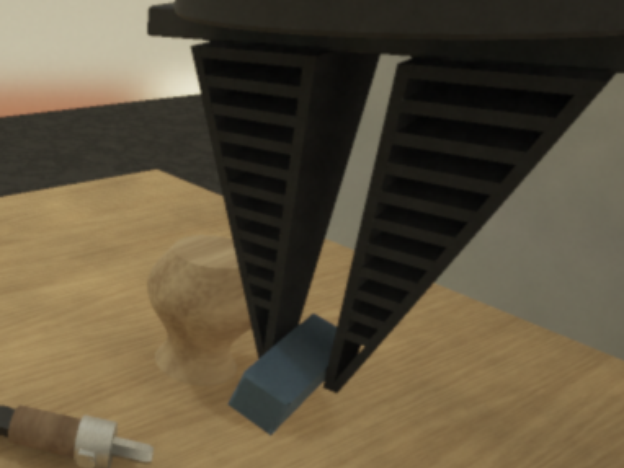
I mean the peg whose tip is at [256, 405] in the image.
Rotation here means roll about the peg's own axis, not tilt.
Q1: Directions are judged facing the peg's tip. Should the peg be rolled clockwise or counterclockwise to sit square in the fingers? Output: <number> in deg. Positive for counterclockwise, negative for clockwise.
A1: 12
